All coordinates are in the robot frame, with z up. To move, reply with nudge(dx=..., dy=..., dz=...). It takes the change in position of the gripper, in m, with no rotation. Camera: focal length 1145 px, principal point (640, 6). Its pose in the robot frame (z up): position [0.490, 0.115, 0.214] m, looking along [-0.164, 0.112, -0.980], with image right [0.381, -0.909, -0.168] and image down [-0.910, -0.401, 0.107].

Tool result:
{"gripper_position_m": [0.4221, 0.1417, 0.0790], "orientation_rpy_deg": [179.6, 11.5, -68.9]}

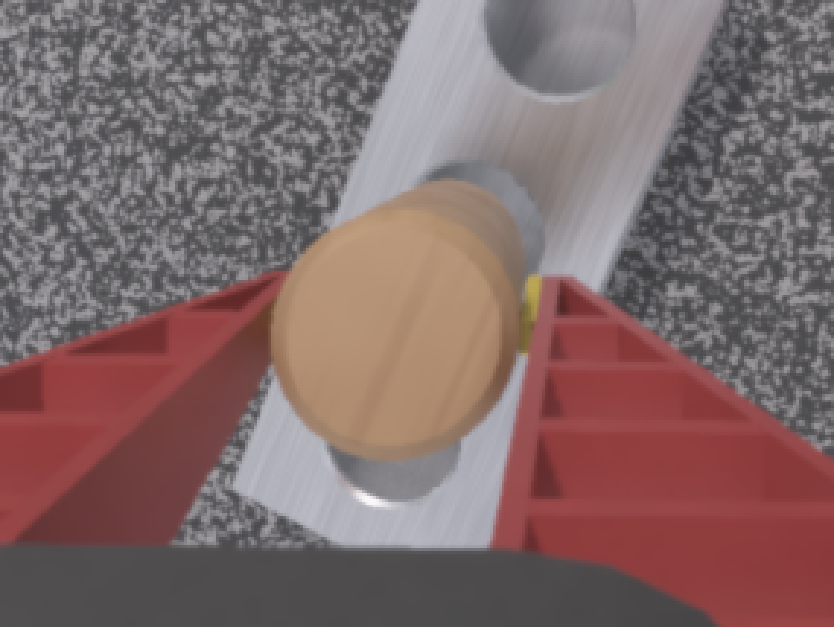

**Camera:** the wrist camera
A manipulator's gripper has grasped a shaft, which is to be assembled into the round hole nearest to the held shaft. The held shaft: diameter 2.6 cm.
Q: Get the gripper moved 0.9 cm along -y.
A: nudge(dx=0.0000, dy=-0.0090, dz=0.0000)
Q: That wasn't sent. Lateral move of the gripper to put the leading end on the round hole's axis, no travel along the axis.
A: nudge(dx=-0.0001, dy=0.0000, dz=0.0000)
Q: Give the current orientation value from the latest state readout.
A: [179.6, 11.5, -68.9]
